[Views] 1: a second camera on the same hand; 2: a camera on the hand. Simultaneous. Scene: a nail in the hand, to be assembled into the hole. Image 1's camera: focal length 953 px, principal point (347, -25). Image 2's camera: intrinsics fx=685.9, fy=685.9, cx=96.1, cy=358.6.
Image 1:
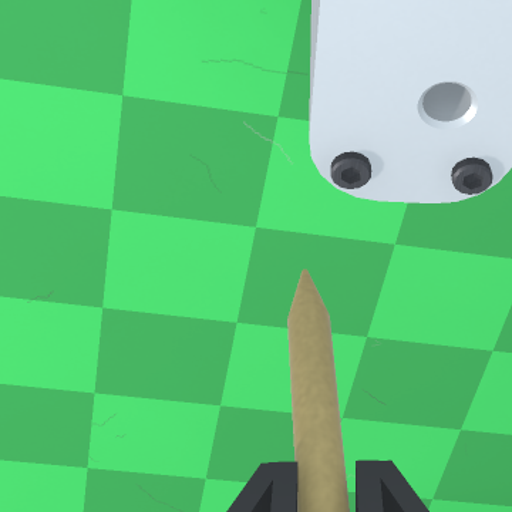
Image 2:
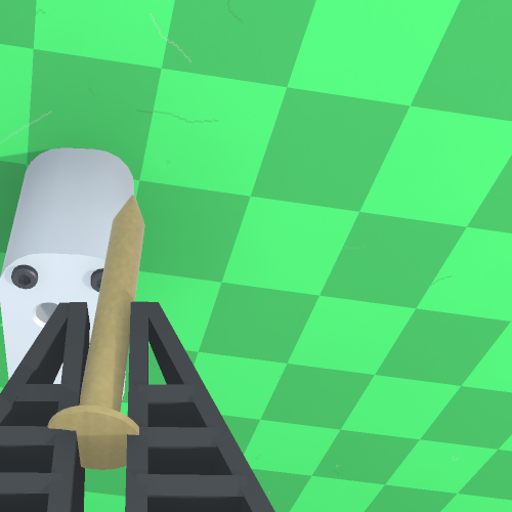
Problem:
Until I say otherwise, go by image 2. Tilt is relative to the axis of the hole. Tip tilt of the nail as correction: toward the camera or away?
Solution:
As correction, the tip should be tilted 2° away from the camera.
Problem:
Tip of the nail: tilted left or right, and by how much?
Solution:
Right by 4°
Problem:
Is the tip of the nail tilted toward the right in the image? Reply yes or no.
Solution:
yes
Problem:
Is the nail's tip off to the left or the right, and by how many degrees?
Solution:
The right, 4°
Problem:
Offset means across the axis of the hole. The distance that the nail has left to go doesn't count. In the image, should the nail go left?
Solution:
Yes
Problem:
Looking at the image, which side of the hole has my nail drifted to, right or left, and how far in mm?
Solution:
Right, 13.3 mm
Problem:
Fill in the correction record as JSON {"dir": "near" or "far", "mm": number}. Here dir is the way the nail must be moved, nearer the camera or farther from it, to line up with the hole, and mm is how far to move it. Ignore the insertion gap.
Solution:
{"dir": "far", "mm": 30.0}
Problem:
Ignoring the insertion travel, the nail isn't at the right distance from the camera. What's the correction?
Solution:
Move it farther from the camera.
